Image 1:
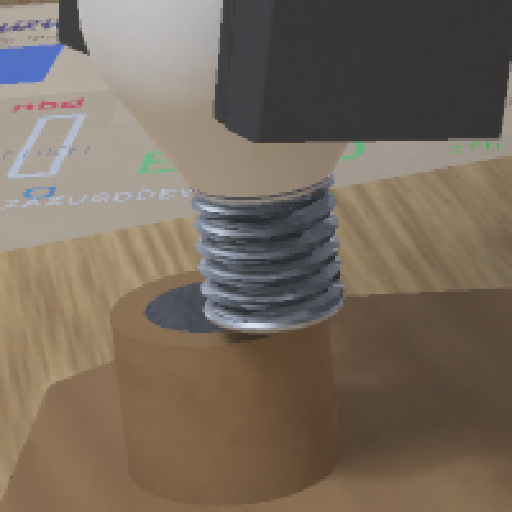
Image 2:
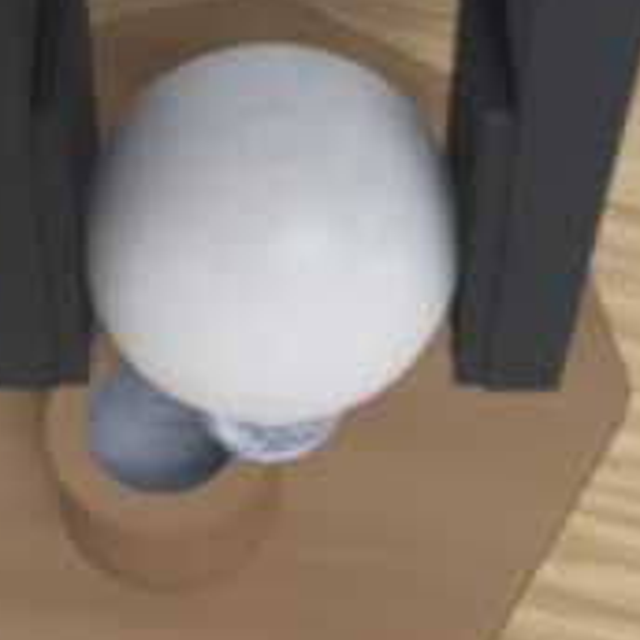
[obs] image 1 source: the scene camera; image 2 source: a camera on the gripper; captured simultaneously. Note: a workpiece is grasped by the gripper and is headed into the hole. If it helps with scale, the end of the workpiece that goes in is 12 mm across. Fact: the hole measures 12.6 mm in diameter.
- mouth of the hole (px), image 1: [217, 305]
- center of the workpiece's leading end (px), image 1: [274, 309]
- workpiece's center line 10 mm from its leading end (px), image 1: [262, 195]
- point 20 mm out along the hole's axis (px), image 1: [192, 84]
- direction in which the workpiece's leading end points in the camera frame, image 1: [0.14, 0.95, 0.28]
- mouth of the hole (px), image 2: [163, 422]
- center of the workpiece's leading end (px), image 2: [270, 395]
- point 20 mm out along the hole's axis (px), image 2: [152, 312]
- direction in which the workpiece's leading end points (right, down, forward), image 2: [-0.01, 0.40, 0.91]
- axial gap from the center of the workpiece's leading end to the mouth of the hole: 2 mm
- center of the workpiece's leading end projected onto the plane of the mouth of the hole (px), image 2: [270, 405]
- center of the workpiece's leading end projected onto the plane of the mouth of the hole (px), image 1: [276, 330]
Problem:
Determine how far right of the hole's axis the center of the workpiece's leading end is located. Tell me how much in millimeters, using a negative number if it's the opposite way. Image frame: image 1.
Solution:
5
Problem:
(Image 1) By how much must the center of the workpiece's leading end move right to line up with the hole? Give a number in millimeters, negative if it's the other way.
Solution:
-5
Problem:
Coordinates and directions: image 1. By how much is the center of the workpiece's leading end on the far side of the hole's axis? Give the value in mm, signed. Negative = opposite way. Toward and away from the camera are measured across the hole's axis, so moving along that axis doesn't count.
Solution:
-7
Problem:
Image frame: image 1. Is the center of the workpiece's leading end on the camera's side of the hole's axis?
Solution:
yes
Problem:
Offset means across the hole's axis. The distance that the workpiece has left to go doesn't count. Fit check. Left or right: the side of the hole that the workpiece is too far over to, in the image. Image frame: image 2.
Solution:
Right
